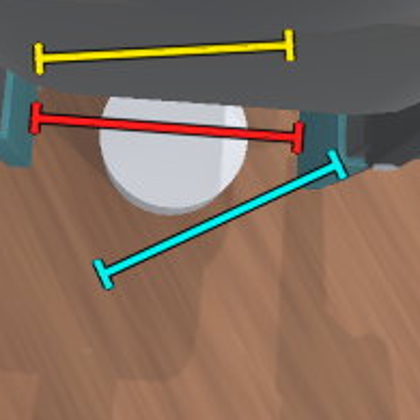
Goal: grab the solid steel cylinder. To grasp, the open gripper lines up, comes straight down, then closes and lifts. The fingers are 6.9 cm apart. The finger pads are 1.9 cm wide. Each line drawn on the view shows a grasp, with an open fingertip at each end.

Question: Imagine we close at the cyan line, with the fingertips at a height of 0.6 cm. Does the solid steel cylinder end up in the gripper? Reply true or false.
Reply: false
